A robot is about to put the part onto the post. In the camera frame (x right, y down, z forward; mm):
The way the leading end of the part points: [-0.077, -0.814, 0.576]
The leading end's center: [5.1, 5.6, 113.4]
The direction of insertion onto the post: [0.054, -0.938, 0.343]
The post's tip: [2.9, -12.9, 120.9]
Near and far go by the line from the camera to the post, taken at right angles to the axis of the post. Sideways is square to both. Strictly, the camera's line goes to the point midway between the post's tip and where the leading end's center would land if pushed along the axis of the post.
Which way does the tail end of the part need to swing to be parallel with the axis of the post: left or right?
Left
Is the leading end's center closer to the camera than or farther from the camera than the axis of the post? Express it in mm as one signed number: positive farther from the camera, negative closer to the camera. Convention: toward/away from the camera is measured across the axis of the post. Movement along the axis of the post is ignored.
-0.6
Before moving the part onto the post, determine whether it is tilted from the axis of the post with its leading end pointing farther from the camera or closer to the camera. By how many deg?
Farther, 15 degrees
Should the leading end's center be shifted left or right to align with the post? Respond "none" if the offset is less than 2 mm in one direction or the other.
Left
